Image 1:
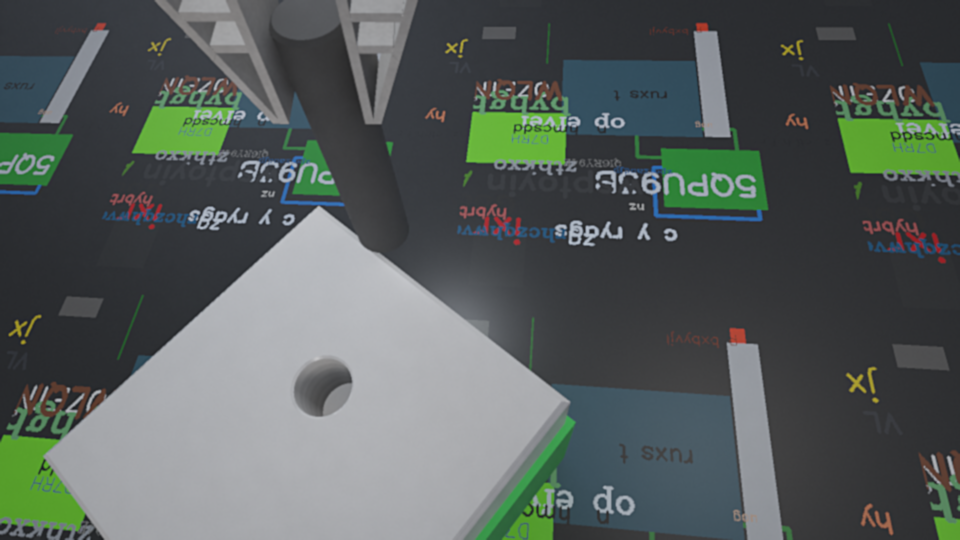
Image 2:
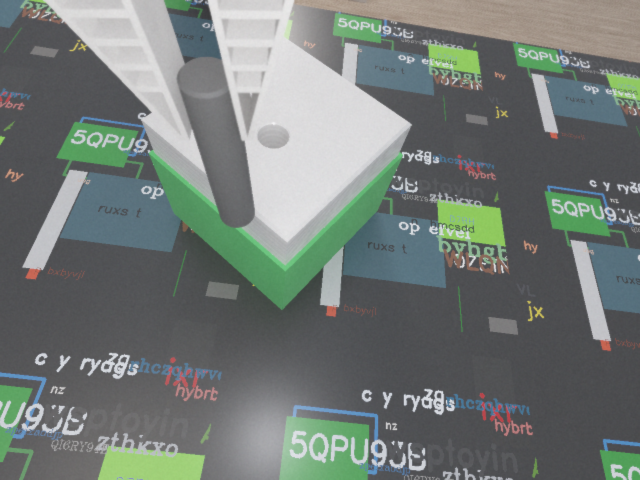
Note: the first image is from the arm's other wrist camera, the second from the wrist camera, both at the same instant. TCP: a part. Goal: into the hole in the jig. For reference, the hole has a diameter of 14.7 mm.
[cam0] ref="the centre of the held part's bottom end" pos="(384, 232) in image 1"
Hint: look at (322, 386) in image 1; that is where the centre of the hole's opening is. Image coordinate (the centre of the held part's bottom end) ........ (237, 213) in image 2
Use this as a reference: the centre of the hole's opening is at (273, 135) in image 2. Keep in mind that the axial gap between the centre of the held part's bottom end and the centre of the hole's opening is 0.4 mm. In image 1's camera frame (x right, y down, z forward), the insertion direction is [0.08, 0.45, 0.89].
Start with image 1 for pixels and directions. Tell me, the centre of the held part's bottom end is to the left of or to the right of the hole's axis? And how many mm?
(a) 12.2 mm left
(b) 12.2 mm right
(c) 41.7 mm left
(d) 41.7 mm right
b
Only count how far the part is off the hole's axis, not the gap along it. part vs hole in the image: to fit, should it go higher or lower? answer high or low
low
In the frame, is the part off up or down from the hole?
up
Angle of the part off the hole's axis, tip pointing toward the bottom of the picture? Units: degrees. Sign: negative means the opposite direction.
1
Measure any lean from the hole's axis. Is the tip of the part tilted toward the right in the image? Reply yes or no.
no
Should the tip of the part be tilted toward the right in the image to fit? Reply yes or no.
yes
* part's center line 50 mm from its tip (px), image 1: (337, 99)
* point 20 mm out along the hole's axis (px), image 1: (292, 361)
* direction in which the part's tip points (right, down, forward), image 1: [0.04, 0.48, 0.88]
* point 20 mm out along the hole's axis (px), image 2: (273, 102)
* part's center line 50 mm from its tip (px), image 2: (218, 129)
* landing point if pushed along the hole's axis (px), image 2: (237, 213)
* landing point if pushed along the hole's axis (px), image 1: (384, 233)
